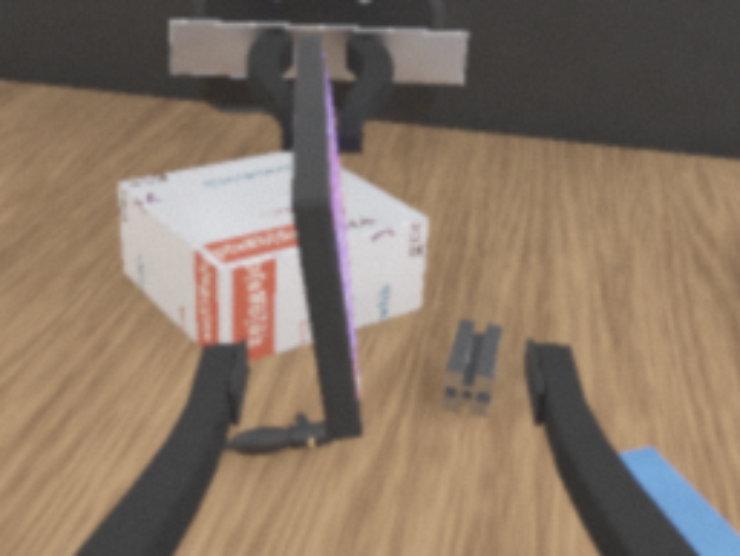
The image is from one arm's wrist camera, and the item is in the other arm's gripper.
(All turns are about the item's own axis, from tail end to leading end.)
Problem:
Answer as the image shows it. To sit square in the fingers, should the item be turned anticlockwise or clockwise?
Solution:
clockwise
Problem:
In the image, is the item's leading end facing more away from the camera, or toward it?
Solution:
toward
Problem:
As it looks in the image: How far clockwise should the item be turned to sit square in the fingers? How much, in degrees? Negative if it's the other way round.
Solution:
9
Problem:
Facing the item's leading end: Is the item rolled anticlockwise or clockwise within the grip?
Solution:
anticlockwise
